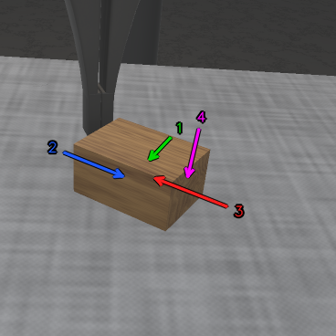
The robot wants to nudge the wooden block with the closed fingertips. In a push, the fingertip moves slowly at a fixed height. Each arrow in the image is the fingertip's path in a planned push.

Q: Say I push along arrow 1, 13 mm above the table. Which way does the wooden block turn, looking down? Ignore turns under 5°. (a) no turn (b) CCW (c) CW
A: a
